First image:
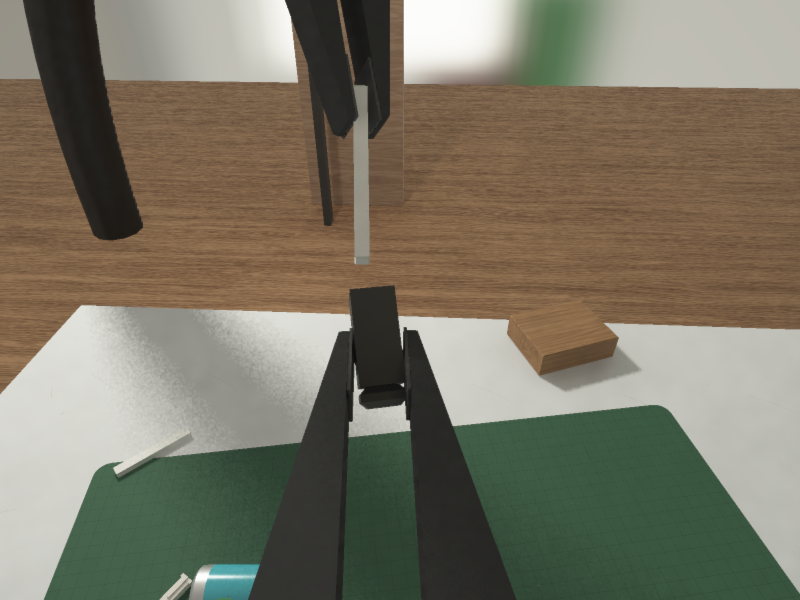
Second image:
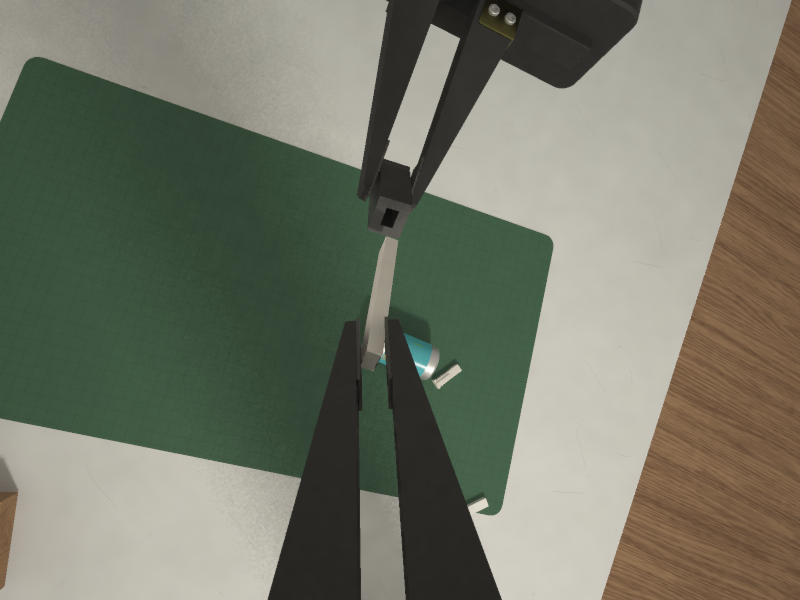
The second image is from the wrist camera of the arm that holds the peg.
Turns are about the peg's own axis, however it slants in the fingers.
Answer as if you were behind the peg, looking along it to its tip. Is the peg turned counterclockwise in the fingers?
no
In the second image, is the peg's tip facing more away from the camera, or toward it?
away
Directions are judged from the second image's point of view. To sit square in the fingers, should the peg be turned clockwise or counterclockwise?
counterclockwise
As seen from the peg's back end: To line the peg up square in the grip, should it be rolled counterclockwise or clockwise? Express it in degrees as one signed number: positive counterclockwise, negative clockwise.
21.4
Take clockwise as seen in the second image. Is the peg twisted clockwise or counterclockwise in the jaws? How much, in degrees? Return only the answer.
clockwise, 21.4°
